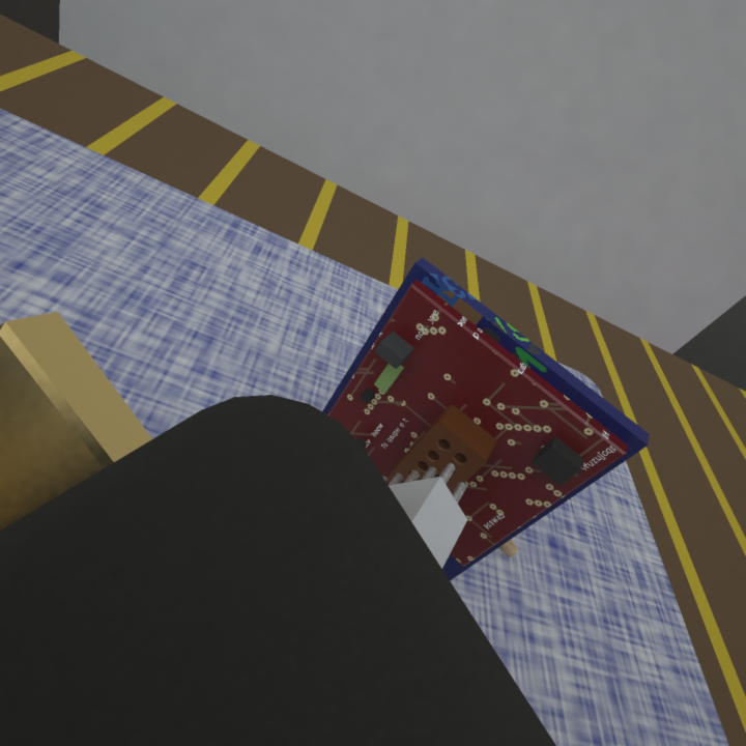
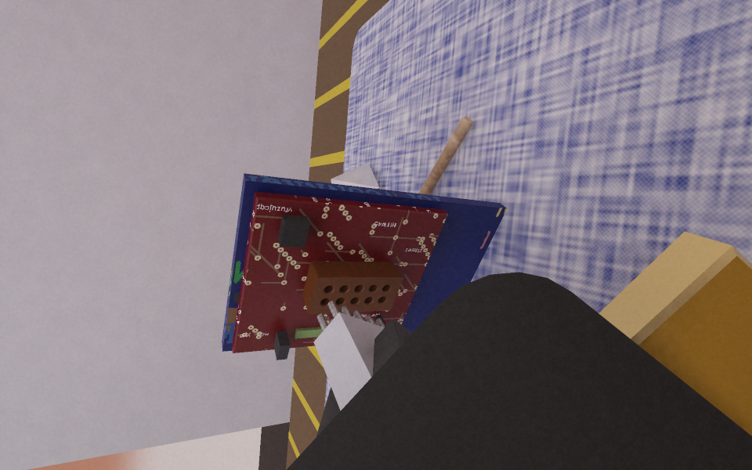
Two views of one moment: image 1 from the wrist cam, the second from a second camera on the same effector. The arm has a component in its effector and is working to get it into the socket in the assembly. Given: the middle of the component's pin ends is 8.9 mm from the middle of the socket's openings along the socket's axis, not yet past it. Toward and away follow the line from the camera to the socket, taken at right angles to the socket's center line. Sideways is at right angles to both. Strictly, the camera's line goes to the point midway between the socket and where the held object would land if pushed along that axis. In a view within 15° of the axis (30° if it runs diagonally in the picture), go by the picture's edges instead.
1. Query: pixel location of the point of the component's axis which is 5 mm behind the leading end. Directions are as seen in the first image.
[411, 496]
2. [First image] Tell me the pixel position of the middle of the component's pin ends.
[421, 482]
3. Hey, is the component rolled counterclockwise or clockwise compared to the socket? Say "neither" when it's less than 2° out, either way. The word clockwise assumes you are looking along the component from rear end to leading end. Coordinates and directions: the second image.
Clockwise
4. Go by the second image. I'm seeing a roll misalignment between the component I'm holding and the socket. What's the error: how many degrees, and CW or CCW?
26° CW
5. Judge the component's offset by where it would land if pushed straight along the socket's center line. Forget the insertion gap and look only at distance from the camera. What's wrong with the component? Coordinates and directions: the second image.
Too close to the camera.
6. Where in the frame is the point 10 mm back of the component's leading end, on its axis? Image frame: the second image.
[363, 343]
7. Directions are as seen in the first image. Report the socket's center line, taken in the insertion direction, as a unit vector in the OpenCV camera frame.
[0.47, -0.44, 0.76]
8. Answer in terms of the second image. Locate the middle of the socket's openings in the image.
[357, 295]
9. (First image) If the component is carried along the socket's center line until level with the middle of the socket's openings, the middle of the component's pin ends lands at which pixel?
[435, 459]
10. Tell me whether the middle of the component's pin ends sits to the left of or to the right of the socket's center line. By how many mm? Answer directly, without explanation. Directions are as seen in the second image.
Left, 4.8 mm
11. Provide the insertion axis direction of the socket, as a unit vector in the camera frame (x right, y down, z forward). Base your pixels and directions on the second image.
[-0.36, -0.53, 0.76]
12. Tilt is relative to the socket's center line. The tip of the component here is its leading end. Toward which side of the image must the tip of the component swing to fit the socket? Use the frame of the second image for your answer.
Right
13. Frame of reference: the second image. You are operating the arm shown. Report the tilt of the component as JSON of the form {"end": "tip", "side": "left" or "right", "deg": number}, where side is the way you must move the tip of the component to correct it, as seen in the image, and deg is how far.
{"end": "tip", "side": "right", "deg": 3}
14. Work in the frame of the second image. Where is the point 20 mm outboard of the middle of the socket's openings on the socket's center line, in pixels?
[380, 341]
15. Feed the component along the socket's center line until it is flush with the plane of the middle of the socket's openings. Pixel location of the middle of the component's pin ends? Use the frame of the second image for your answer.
[342, 299]
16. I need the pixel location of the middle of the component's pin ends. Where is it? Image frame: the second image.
[351, 318]
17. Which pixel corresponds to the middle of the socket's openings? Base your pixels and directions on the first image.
[430, 473]
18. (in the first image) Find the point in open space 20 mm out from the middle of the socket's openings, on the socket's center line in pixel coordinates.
[394, 528]
